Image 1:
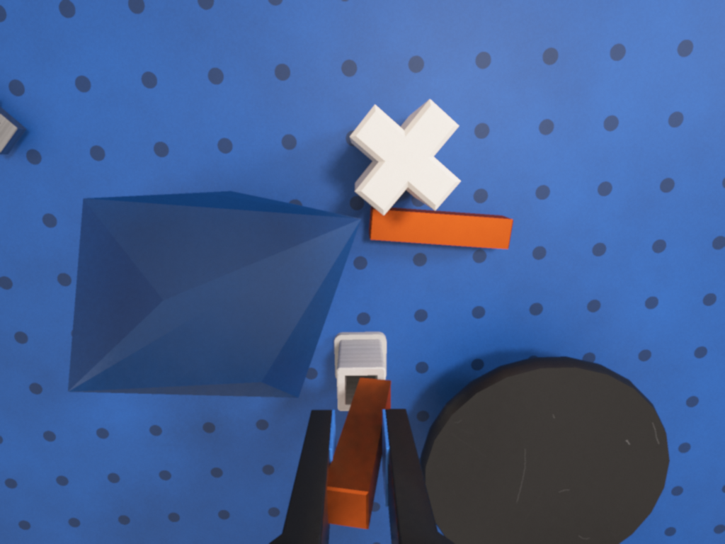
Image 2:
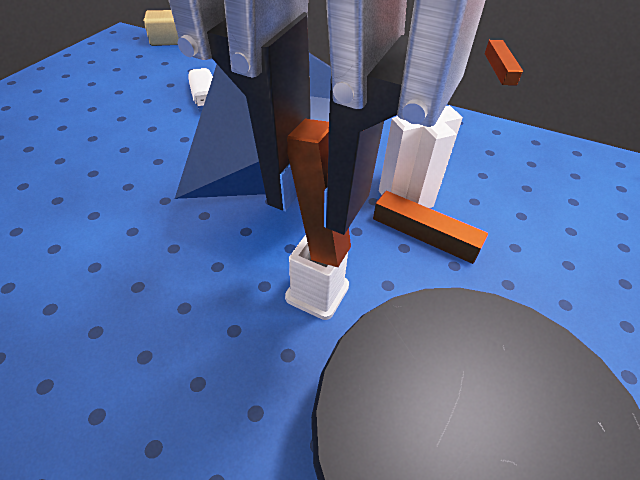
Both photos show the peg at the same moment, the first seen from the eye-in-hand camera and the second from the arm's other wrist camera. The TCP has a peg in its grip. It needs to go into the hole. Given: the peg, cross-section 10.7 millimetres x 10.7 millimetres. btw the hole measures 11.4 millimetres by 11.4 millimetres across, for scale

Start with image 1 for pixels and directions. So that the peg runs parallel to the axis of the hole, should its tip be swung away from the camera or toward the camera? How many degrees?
0°
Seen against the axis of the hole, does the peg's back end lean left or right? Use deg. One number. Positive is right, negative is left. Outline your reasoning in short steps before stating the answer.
Tip at (375, 392)
50 mm back along its center line: (345, 509)
If it were straight, that would be at (385, 509)
The difference has a component of 39.8 px left
At about 4.33 px/mm, that's 39.8 / 4.33 = 9.2 mm
Its back end leans asin(9.2 / 50) = 11° that way, so its tip points right
=> -11
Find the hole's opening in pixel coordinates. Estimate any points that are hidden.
(361, 390)
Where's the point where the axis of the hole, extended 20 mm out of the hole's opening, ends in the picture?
(362, 425)
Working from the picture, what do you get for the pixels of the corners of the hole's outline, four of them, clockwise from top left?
(344, 375), (377, 375), (377, 404), (345, 404)
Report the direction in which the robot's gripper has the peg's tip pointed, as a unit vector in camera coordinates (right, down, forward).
[0.18, -0.27, 0.95]
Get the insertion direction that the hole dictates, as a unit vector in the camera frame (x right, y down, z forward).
[-0.01, -0.26, 0.97]
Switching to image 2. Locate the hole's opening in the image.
(319, 250)
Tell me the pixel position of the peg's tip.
(331, 254)
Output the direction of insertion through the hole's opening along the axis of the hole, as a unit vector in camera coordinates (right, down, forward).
[-0.03, 0.67, 0.74]
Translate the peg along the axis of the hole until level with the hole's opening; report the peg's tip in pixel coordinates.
(331, 256)
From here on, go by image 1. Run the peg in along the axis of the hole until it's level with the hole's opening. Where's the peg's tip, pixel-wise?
(375, 390)
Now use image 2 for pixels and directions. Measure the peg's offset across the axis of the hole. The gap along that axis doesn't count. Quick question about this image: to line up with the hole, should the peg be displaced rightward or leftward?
It should be displaced leftward.
